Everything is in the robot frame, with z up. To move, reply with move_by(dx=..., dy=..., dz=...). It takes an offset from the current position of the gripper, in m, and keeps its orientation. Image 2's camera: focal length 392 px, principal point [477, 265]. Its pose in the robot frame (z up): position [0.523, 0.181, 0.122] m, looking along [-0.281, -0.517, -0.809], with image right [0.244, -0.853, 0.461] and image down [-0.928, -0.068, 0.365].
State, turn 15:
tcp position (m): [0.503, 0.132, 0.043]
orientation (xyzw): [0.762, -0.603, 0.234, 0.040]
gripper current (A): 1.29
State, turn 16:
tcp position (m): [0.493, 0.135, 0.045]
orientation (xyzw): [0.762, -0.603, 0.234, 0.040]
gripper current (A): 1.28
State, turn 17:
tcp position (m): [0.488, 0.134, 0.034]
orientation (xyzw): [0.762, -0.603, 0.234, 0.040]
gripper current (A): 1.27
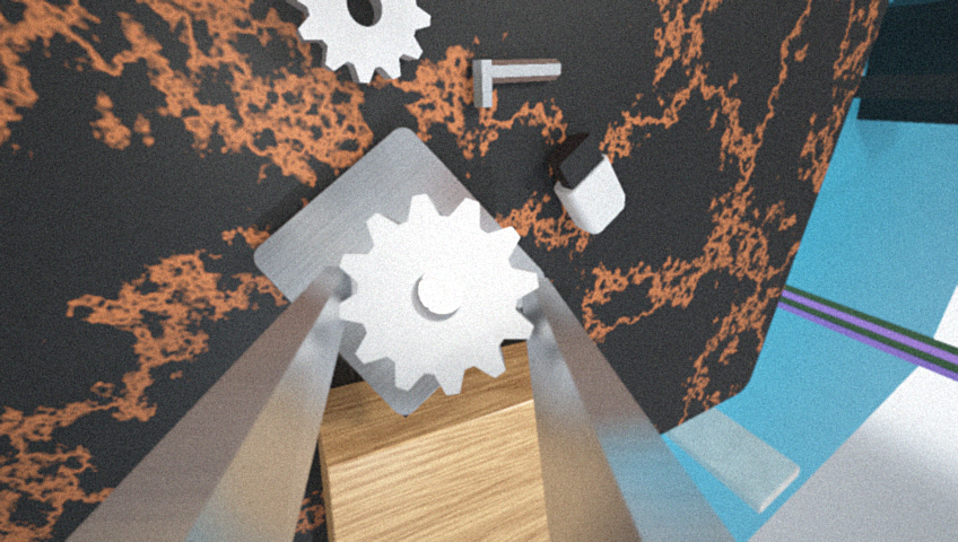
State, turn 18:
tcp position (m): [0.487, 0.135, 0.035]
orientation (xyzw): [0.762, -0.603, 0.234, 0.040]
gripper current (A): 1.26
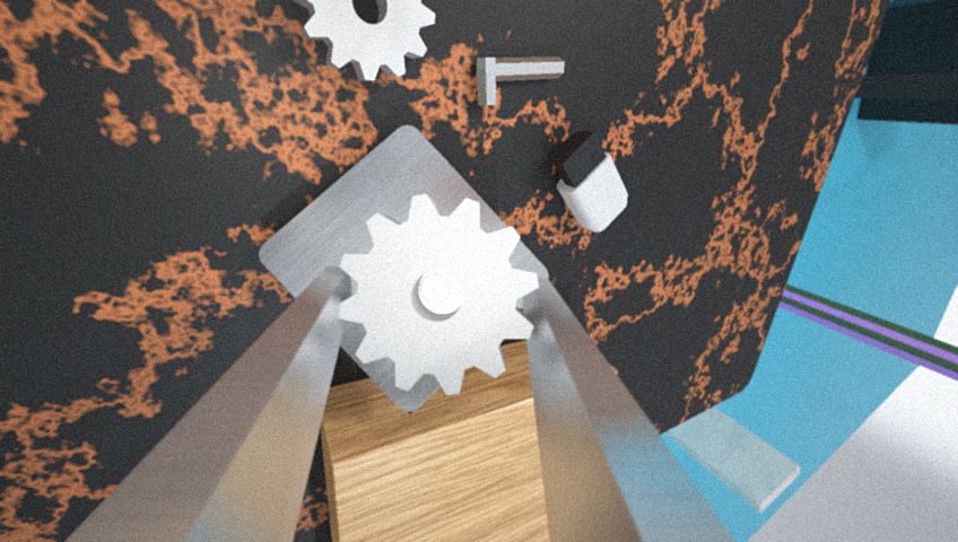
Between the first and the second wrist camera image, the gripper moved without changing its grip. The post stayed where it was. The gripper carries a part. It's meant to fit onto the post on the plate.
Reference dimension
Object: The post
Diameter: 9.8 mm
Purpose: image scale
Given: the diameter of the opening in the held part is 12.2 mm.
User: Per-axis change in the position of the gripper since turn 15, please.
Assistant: [-0.016, 0.003, -0.008]

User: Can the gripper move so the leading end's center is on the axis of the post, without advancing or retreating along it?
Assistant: move_by(dx=0.000, dy=0.002, dz=-0.001)

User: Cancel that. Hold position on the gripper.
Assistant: move_by(dx=0.000, dy=0.000, dz=0.000)
